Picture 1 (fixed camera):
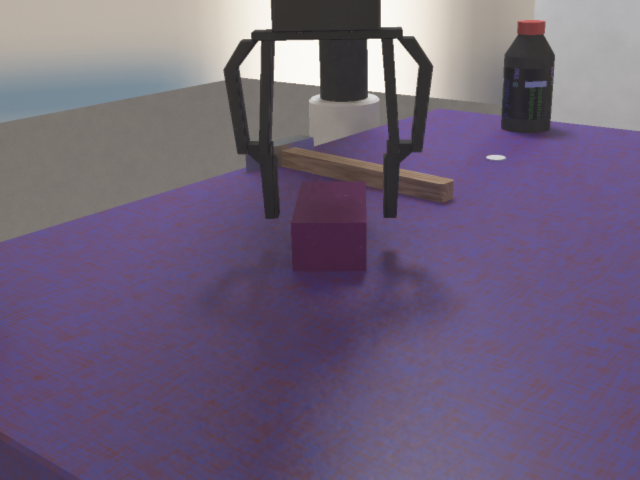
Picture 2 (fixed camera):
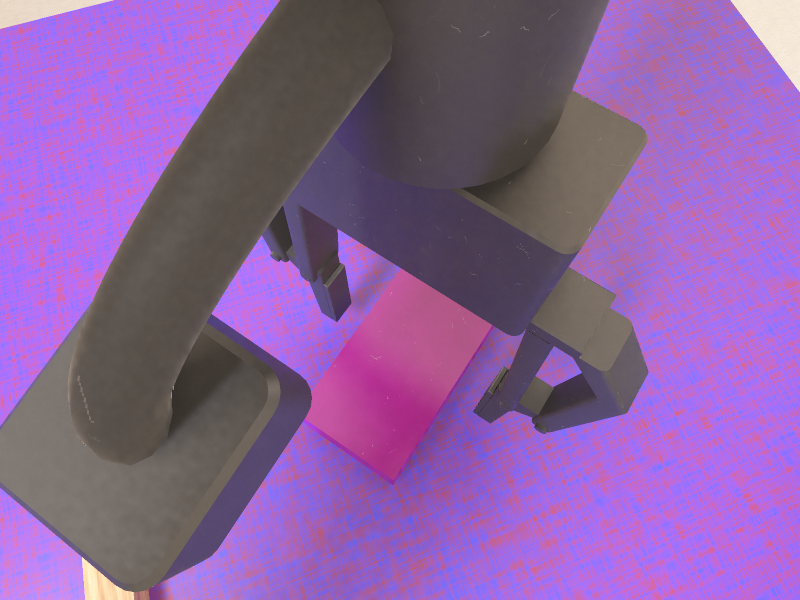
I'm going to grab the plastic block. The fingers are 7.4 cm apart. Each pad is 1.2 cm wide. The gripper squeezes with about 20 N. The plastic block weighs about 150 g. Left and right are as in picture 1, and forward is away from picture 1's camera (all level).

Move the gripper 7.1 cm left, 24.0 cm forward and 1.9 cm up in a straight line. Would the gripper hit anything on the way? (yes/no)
yes
